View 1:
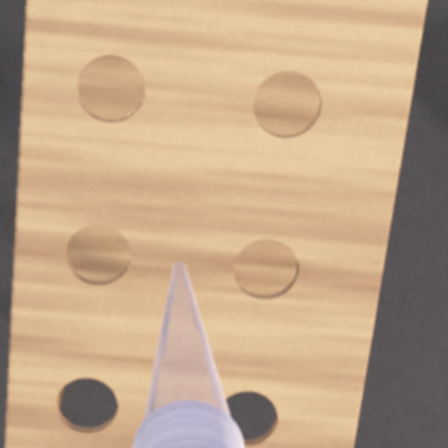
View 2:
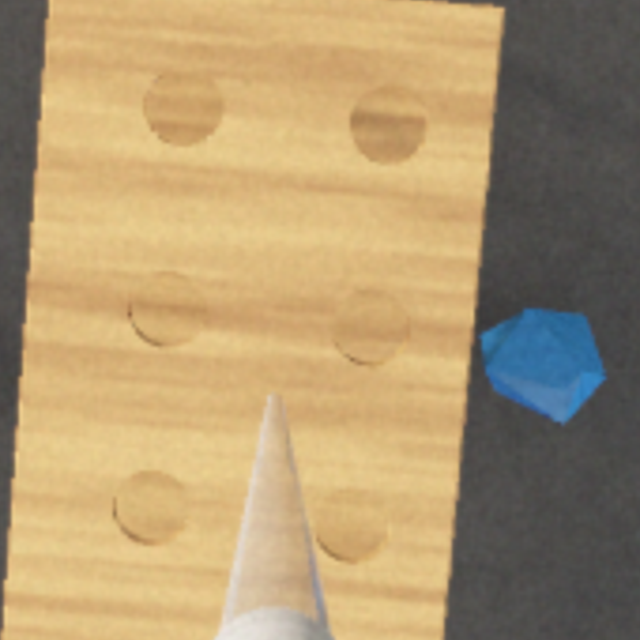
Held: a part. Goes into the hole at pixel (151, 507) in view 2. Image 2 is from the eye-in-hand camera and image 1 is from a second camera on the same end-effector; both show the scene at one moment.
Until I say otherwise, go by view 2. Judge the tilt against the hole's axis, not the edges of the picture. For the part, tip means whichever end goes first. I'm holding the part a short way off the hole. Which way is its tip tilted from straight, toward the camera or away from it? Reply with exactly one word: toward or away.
toward

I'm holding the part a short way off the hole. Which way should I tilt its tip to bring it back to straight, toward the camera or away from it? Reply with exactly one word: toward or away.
away

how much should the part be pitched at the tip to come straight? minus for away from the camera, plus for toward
-2°

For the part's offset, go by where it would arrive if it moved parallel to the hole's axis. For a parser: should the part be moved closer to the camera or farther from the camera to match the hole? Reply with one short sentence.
It should be moved farther from the camera.

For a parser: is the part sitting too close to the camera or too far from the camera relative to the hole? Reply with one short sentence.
It is too close to the camera.

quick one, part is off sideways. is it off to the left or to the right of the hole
to the right
